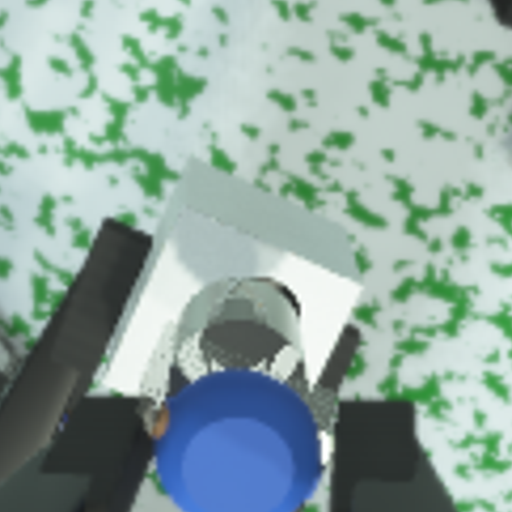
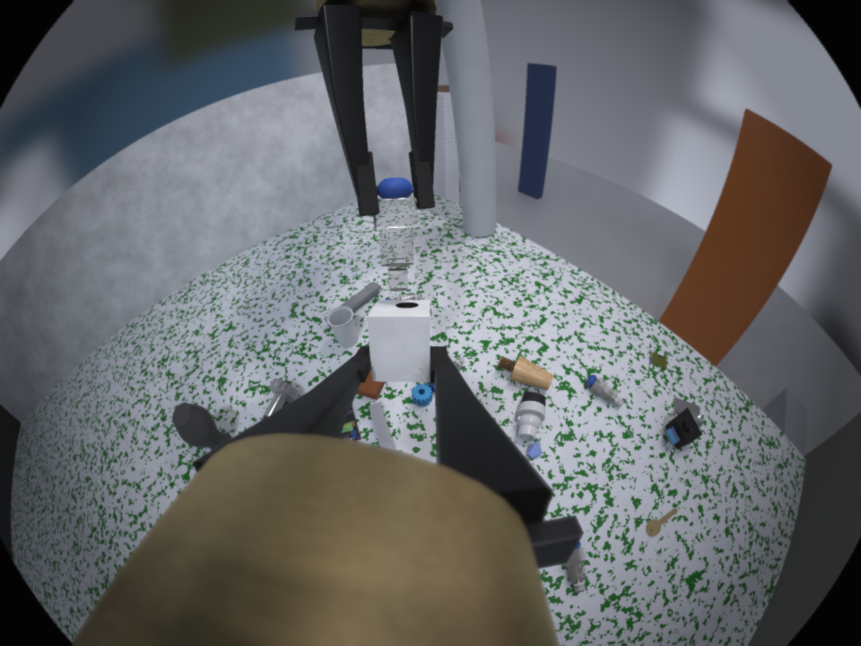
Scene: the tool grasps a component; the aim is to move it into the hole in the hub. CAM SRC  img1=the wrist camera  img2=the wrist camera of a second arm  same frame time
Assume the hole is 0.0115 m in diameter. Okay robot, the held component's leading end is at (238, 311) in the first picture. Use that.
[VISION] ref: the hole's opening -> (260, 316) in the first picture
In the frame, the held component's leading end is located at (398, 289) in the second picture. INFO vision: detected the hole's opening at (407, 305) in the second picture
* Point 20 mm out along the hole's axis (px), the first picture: (263, 364)
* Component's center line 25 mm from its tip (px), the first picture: (238, 369)
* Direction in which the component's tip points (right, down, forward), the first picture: [-0.14, -0.28, 0.95]
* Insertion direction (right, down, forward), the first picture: [-0.15, -0.30, 0.94]
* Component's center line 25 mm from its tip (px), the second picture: (396, 241)
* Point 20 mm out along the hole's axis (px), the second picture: (406, 266)
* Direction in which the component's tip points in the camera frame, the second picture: [0.02, 0.95, 0.30]
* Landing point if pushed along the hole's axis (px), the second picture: (399, 304)
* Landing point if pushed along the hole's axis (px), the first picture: (237, 294)

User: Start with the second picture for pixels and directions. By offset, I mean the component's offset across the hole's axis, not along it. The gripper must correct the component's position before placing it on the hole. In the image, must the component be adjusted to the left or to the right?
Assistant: To the right

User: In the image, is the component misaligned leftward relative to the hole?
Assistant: Yes

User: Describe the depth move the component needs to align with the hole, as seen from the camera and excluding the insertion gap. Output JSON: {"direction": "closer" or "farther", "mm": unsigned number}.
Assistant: {"direction": "closer", "mm": 2.1}

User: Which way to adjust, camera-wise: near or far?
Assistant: Near.

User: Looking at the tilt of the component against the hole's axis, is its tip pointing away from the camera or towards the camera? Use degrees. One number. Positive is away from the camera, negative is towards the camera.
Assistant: -1

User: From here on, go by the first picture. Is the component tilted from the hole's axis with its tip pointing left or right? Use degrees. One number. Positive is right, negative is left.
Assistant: 1
